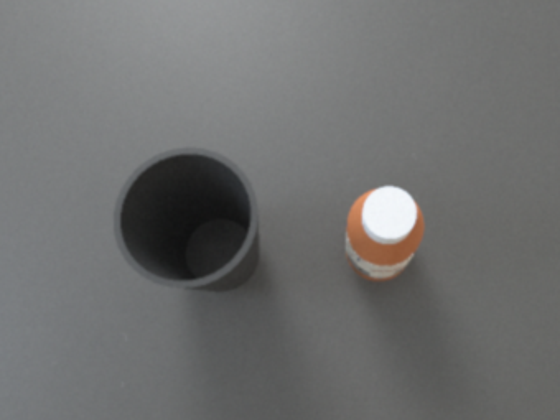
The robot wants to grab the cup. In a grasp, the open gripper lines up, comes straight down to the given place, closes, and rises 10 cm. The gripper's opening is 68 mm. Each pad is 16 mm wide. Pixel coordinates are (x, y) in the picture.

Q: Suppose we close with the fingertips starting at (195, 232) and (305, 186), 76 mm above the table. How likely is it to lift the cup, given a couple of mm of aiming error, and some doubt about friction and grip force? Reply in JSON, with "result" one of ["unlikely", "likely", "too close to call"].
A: {"result": "likely"}
